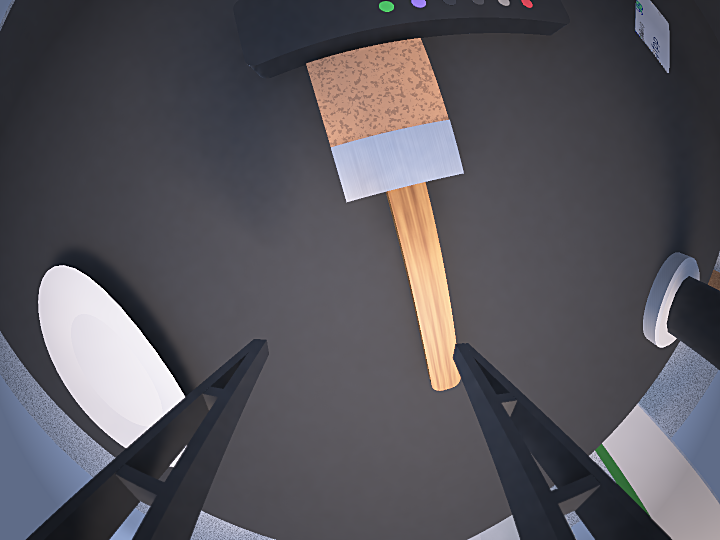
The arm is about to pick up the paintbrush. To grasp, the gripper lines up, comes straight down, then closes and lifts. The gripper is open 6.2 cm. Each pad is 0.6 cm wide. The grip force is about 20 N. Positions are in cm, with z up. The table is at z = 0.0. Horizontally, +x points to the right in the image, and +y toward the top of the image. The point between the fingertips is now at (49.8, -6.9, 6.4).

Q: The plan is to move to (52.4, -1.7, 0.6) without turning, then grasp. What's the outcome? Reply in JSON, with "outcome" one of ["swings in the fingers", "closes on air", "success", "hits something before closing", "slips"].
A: {"outcome": "hits something before closing"}
